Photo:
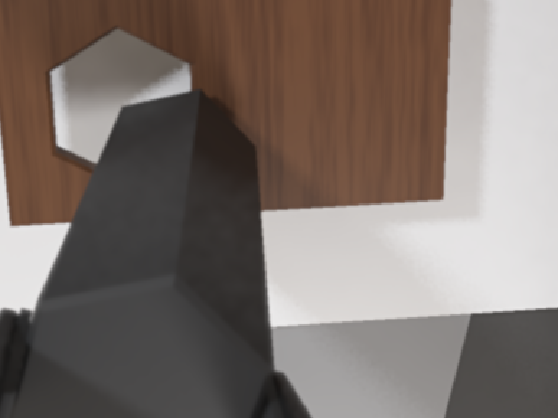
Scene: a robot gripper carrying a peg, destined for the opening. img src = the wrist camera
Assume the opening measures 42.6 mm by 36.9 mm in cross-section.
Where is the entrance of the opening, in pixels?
(122, 109)
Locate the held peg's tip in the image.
(177, 161)
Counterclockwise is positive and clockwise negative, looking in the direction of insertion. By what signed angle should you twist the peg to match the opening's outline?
+19°
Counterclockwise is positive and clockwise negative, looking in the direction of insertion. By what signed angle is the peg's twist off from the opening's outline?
-19°
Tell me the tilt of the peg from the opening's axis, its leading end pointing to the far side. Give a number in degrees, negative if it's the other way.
-1
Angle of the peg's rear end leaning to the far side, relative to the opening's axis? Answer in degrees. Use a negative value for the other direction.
1
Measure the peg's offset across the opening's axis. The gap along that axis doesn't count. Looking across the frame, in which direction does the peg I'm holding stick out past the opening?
To the right.
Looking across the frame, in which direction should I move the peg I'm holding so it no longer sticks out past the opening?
To the left.
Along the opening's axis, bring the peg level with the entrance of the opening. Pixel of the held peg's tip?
(177, 156)
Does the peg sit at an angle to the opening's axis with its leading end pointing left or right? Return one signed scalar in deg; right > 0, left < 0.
7
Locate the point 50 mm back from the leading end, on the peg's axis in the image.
(164, 236)
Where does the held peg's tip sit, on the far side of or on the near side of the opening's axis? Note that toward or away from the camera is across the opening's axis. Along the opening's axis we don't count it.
far side
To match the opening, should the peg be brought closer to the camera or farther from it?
Closer
